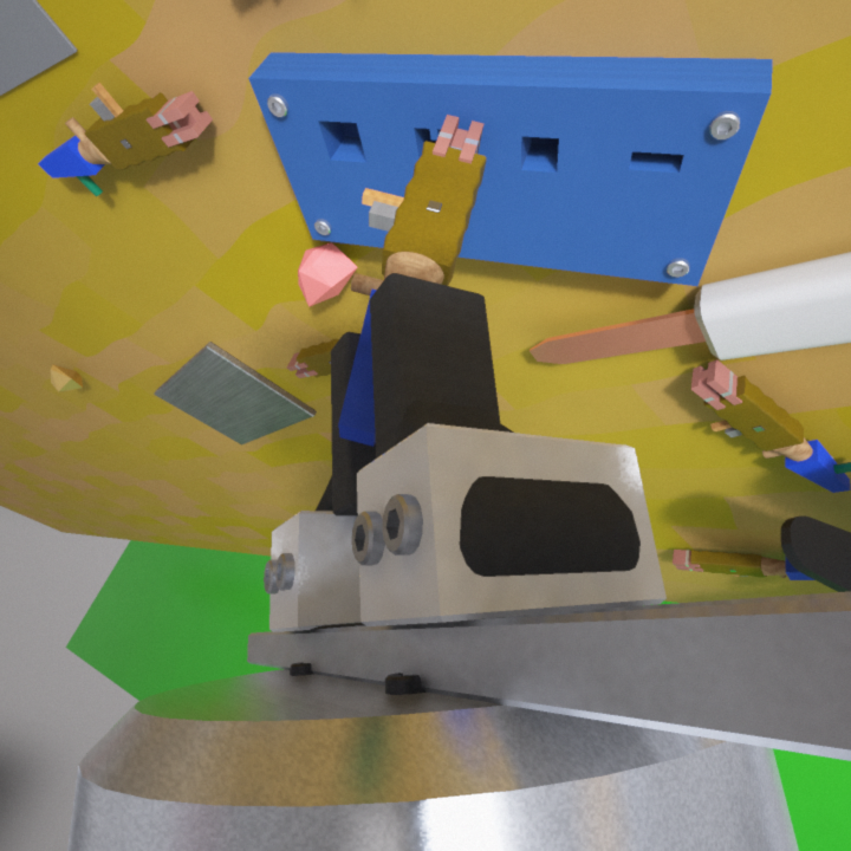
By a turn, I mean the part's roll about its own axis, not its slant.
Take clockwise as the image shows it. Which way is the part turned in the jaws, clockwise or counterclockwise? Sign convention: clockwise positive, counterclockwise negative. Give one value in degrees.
-23
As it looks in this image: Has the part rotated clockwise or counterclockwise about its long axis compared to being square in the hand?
Counterclockwise
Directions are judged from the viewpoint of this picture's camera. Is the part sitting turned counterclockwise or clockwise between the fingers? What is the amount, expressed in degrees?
Counterclockwise, 23°
